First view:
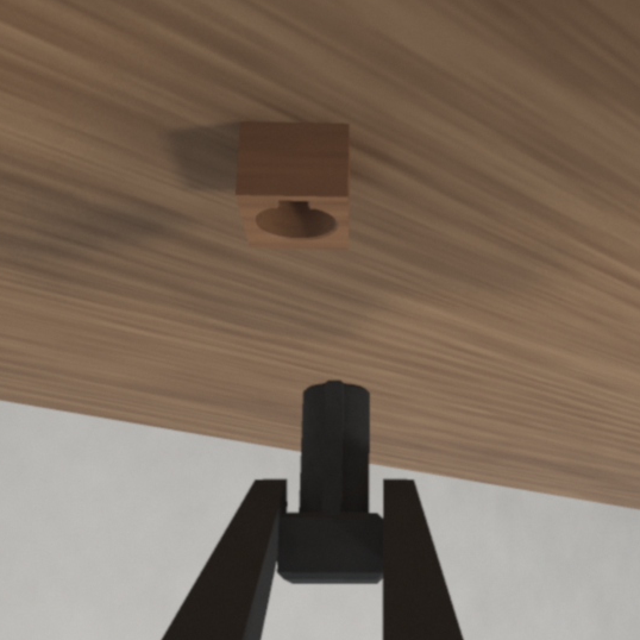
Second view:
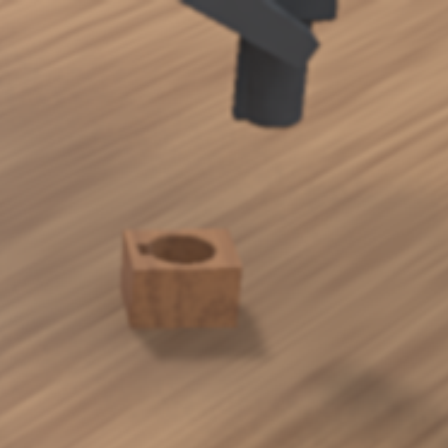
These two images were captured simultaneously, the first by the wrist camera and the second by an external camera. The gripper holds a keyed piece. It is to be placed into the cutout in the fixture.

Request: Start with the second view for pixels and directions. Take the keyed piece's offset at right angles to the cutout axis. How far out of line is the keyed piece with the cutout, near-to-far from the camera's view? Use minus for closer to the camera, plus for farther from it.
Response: +10 mm
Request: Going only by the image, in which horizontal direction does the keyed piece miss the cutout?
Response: Rightward
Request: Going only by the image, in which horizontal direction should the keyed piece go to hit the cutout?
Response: Leftward
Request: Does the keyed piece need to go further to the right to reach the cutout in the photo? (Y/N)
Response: N
